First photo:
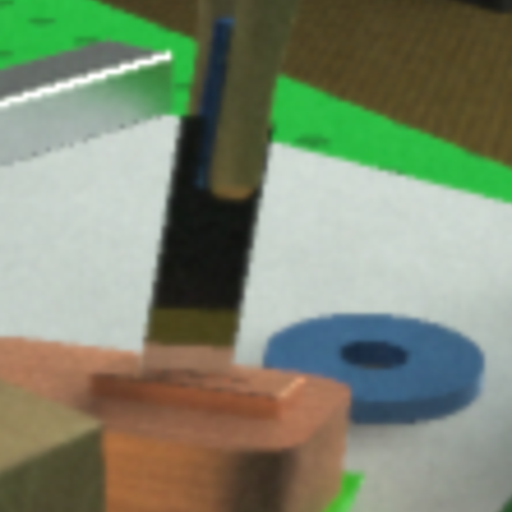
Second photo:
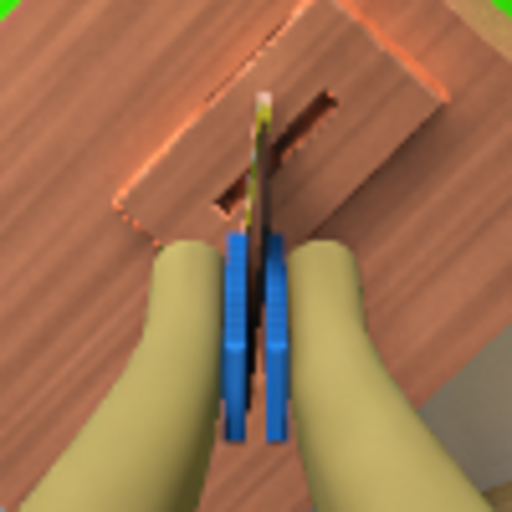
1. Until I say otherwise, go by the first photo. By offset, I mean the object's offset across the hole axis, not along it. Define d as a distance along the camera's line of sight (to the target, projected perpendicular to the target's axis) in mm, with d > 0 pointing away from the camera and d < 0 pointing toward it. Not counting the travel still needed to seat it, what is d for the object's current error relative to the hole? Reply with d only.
1.1

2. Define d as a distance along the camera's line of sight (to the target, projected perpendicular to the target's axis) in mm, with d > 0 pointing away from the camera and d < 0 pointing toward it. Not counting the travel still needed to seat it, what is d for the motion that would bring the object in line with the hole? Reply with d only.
-1.1

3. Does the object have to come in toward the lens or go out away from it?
in

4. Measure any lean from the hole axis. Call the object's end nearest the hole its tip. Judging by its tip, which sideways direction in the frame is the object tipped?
Left

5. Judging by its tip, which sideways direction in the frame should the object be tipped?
Right

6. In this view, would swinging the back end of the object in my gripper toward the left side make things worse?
No

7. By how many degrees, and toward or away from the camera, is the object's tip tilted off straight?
5 degrees, away from the camera.

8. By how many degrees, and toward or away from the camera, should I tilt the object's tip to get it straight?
5 degrees, toward the camera.

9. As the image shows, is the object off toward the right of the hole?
No

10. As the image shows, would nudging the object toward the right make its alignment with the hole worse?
No
